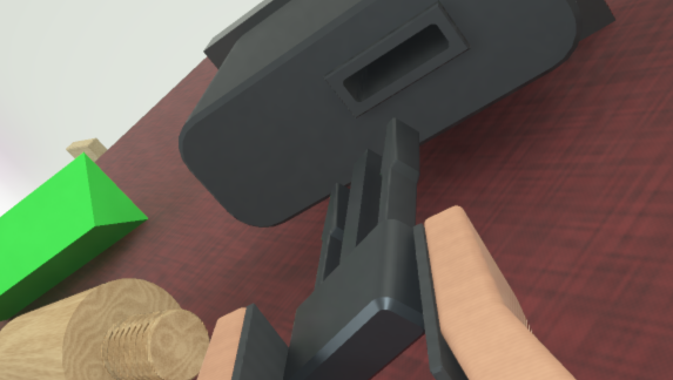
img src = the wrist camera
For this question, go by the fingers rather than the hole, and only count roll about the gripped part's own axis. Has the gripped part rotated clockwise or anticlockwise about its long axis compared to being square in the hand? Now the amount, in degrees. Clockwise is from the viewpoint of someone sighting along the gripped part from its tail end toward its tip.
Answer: anticlockwise, 26.5 degrees

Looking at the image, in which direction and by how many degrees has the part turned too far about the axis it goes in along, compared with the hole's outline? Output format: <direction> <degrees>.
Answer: counterclockwise 19.7

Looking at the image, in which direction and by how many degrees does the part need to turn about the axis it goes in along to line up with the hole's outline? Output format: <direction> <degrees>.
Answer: clockwise 19.7

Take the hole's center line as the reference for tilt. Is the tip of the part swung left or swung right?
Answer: It's swung left.

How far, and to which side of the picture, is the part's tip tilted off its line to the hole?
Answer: 1.8° to the left

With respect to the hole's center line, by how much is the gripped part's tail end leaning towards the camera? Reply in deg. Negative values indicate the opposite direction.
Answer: -6.5

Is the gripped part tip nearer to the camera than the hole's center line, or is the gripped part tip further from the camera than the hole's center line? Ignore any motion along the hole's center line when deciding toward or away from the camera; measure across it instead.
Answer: further

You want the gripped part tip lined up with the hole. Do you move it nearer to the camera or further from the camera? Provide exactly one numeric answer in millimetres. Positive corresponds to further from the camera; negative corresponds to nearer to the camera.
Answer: -7.3

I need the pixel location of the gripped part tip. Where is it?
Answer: [373, 162]

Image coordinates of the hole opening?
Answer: [394, 64]

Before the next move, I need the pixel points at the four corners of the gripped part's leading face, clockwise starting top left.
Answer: [393, 116], [420, 132], [355, 203], [330, 189]

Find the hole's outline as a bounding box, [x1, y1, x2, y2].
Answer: [340, 21, 451, 104]

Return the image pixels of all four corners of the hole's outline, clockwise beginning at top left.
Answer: [340, 81], [434, 21], [451, 46], [358, 104]

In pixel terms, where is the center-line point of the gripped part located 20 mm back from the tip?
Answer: [364, 242]

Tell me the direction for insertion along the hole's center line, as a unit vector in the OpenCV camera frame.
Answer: [0.16, -0.51, 0.84]

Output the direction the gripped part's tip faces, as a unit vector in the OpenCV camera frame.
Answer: [0.13, -0.61, 0.78]

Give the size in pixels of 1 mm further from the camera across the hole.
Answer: 4.8

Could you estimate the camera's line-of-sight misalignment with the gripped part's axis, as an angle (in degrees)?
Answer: 37.2 degrees

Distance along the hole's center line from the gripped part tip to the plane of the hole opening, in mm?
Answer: 25.4 mm

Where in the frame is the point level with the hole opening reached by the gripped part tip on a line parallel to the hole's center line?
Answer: [384, 97]
